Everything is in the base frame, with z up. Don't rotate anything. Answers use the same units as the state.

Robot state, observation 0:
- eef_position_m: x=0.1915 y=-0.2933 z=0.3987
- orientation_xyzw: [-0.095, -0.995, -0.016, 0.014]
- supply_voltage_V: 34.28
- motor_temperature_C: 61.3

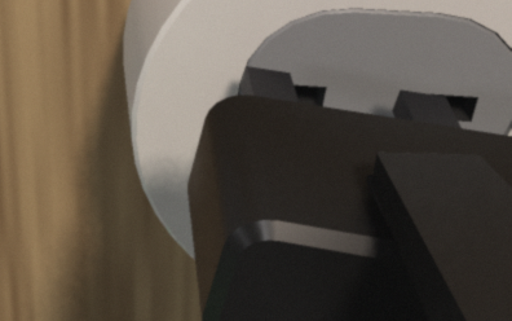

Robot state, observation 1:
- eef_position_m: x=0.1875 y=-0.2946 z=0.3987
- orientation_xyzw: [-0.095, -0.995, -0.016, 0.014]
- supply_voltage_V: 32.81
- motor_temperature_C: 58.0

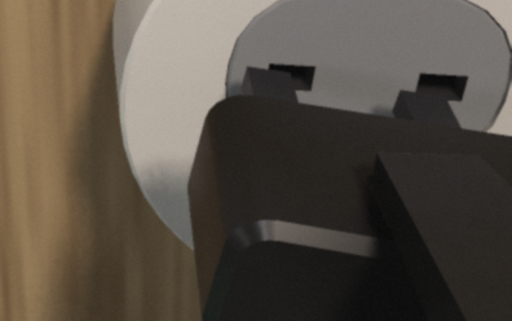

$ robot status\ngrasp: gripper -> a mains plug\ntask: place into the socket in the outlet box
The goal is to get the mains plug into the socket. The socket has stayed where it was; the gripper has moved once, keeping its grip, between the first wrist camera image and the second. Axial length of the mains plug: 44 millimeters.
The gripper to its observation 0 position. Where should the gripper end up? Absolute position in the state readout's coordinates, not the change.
x=0.1915 y=-0.2933 z=0.3987
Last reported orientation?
[-0.095, -0.995, -0.016, 0.014]
